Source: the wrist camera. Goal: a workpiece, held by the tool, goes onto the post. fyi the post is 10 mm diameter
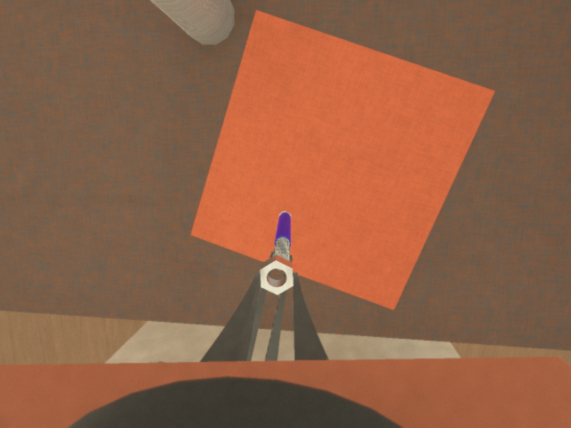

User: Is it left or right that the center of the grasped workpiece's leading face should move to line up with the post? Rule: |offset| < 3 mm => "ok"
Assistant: ok
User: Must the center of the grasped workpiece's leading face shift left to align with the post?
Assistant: No
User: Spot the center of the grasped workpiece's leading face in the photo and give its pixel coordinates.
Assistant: (276, 270)
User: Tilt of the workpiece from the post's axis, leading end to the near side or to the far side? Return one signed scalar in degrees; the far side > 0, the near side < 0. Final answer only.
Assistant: -3
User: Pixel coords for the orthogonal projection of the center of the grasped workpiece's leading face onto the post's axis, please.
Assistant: (280, 269)
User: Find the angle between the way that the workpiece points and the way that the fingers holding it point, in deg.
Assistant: 4
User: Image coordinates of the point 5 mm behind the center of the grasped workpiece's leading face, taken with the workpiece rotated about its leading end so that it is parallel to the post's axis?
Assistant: (276, 274)
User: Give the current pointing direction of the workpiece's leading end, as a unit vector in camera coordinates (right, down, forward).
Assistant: [-0.01, -0.24, 0.97]
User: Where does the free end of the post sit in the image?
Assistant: (281, 262)
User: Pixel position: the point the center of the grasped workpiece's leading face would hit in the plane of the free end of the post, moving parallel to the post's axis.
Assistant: (277, 263)
